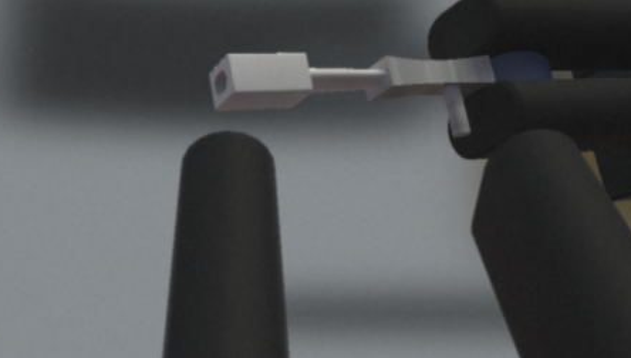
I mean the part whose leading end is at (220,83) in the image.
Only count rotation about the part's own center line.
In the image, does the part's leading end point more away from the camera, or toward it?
toward
